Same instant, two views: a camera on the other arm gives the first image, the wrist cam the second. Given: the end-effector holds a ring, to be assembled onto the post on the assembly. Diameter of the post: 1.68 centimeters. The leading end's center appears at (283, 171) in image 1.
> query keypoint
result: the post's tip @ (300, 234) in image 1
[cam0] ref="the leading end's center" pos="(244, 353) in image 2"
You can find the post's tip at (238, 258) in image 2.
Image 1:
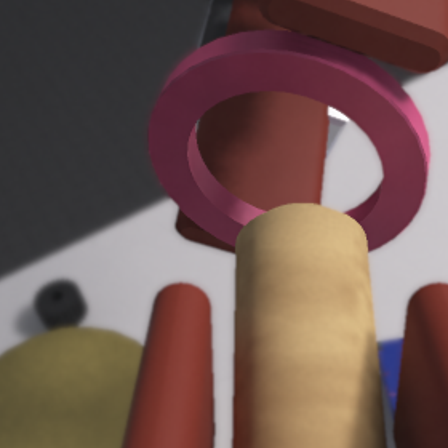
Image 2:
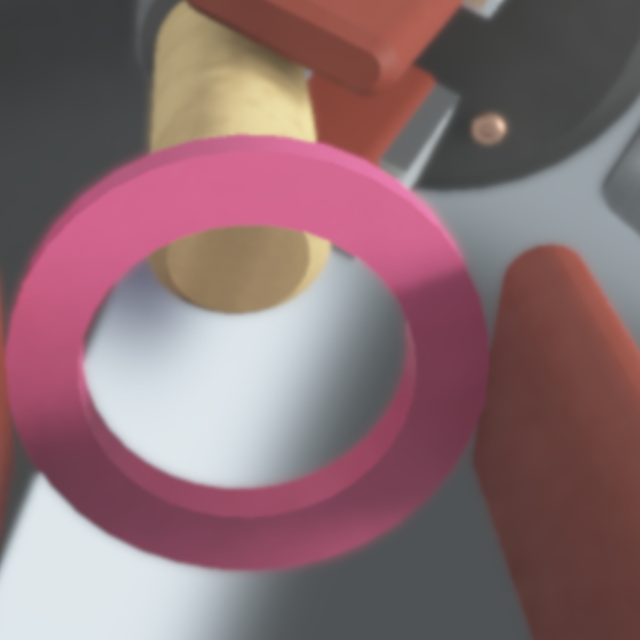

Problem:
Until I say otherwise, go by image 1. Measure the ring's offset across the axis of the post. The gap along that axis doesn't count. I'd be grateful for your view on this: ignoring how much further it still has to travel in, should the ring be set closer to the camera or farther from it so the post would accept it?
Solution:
farther
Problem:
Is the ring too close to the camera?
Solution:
Yes.
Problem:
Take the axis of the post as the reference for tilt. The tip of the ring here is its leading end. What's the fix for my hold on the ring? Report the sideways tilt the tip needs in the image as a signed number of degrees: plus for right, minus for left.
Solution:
12.6°
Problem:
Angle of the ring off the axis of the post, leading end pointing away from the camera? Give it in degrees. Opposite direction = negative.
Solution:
-4.5
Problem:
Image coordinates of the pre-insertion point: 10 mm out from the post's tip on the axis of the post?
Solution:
(298, 176)
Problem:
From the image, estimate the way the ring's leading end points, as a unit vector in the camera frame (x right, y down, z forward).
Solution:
[-0.22, 0.76, -0.61]
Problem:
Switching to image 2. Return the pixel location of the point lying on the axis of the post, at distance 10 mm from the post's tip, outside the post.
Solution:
(242, 333)
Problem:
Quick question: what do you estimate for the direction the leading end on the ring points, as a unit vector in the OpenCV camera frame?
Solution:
[0.00, -0.41, 0.91]
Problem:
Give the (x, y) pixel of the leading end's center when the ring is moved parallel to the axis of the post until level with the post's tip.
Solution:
(240, 278)
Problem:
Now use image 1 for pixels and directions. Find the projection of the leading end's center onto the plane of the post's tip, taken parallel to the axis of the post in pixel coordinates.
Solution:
(284, 230)
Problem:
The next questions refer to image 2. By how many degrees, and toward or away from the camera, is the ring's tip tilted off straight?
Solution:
13.3 degrees, away from the camera.
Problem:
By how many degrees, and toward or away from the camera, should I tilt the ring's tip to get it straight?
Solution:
13.3 degrees, toward the camera.
